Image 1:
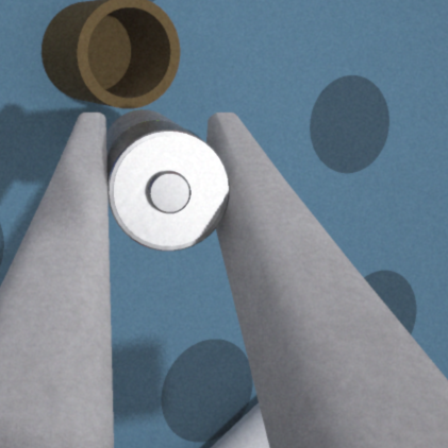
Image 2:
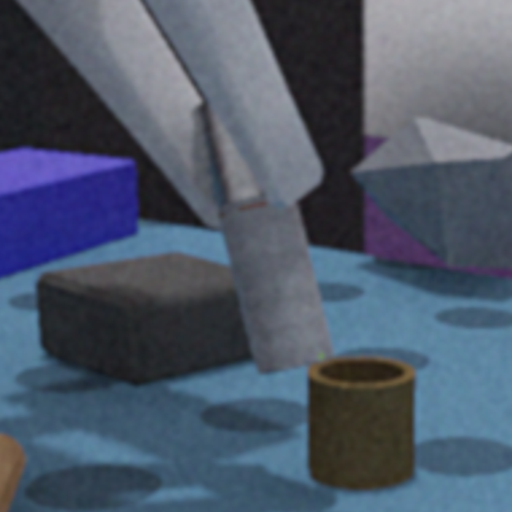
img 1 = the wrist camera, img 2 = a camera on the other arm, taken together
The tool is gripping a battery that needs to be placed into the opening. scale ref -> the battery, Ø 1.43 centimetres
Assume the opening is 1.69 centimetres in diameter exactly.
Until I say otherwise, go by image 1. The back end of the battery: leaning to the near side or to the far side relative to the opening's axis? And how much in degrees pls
22 degrees to the near side
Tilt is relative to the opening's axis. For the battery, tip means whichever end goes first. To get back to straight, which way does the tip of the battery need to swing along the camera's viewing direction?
Toward the camera
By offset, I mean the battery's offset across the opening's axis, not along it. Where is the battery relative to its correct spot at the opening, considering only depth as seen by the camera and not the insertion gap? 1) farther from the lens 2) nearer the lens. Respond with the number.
1
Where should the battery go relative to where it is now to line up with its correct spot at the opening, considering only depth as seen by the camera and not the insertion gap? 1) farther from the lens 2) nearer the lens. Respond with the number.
2
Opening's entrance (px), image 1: (130, 52)
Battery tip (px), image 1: (142, 148)
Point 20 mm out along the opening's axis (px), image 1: (181, 54)
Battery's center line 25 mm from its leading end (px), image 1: (152, 165)
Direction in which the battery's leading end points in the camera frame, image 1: [0.00, -0.02, 1.00]
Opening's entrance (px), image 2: (361, 371)
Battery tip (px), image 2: (297, 367)
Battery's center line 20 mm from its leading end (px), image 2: (270, 261)
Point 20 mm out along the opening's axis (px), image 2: (361, 271)
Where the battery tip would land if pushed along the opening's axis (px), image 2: (297, 390)
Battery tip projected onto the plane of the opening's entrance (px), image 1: (132, 145)
